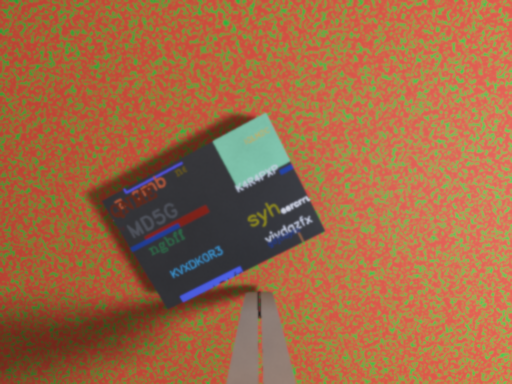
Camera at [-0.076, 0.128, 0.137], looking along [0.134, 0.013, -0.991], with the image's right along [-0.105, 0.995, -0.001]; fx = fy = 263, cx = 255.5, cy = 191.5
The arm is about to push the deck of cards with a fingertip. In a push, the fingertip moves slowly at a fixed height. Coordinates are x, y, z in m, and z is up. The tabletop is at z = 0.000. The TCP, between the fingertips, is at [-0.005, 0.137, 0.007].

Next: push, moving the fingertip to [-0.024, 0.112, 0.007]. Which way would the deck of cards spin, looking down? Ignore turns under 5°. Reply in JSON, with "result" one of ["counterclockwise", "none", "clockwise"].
{"result": "clockwise"}

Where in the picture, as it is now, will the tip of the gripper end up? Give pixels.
[215, 254]

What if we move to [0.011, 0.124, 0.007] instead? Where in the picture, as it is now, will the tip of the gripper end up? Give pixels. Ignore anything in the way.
[231, 319]
